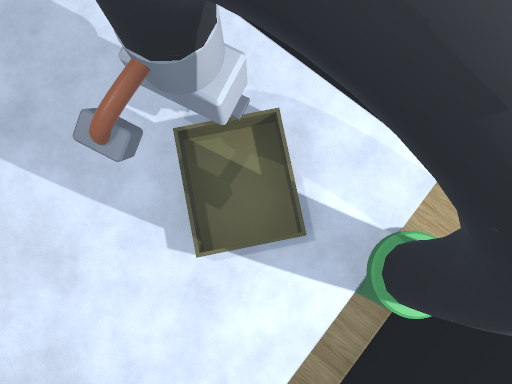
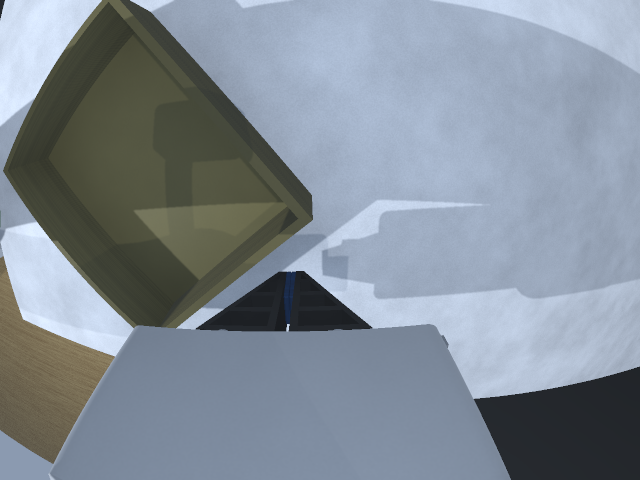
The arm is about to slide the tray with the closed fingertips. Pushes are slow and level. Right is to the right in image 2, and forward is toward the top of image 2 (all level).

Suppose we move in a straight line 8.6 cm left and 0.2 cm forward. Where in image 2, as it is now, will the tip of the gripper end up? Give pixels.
(138, 279)

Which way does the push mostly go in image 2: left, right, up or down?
left

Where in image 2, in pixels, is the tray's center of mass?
(140, 174)

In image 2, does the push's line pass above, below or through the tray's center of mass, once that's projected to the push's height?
Below it

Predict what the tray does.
It slides, and turns clockwise by about 30° (seen from above).
